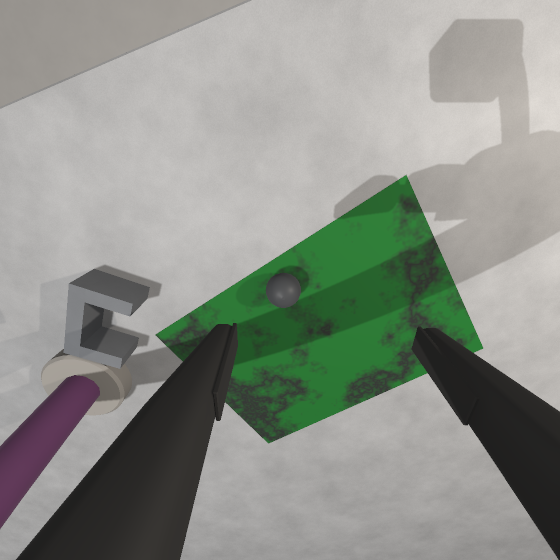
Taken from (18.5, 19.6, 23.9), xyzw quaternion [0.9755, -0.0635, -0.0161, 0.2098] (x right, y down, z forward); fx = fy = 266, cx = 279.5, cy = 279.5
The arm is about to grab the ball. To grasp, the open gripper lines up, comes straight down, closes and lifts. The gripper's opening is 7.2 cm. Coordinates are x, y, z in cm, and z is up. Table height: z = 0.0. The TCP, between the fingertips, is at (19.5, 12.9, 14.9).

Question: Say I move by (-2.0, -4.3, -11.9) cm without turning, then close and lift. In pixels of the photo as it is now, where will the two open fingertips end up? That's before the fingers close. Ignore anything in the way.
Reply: (244, 296) and (325, 298)

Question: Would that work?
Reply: No
